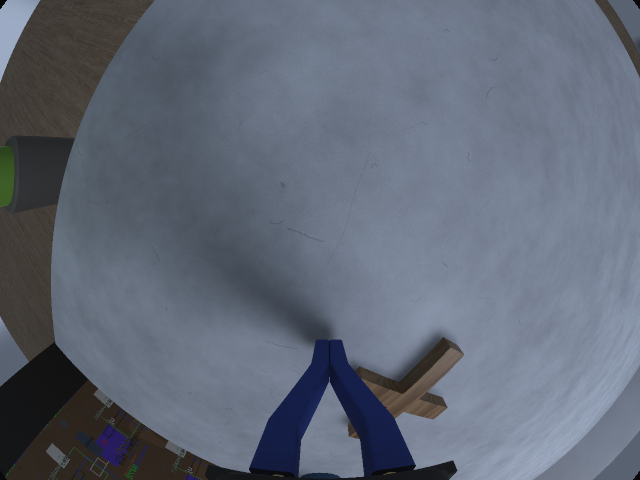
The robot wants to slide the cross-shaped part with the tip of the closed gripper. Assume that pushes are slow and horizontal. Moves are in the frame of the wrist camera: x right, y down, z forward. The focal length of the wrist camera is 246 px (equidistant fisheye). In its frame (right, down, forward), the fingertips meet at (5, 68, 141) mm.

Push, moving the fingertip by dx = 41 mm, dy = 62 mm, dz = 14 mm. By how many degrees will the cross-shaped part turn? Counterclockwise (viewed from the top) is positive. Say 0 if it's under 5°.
29
